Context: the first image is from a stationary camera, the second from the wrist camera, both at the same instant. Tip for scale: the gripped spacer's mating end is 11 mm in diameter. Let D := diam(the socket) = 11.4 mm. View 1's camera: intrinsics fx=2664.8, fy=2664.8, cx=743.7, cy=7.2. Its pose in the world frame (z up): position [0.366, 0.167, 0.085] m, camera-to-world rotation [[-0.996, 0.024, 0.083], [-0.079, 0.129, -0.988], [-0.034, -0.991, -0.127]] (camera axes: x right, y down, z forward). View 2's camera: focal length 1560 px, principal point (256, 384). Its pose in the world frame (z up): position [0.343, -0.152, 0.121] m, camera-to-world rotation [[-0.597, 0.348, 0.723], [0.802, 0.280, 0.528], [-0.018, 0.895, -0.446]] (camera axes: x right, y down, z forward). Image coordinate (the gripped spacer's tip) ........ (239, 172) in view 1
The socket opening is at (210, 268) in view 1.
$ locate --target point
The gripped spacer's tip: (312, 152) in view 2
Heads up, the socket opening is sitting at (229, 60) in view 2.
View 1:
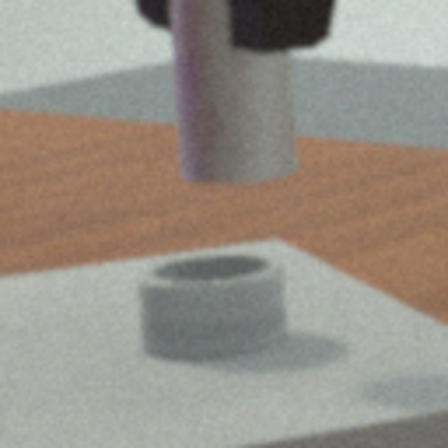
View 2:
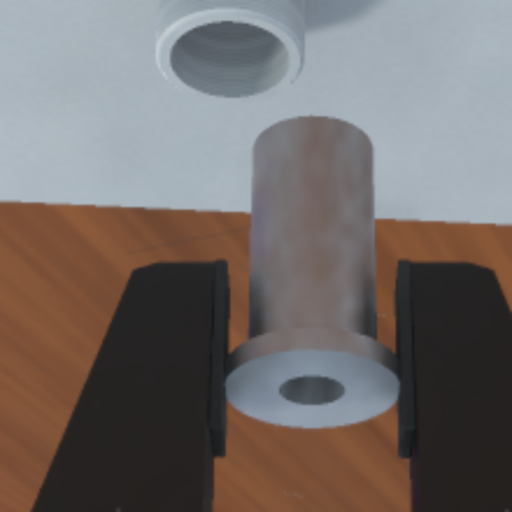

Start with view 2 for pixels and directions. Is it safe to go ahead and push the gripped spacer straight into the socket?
No. Shift the gripped spacer 8 mm left and 1 mm farther from the camera. Then guide it straight in.
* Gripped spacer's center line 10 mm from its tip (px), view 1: (232, 69)
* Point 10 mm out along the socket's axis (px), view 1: (204, 168)
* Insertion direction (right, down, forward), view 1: [0.03, 0.99, 0.13]
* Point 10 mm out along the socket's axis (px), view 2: (227, 148)
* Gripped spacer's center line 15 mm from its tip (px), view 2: (312, 294)
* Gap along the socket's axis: 11 mm
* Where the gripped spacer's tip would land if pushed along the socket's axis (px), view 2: (313, 58)
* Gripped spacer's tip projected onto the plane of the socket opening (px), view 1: (245, 281)
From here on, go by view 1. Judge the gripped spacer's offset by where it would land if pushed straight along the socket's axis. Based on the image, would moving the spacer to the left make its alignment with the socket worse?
No
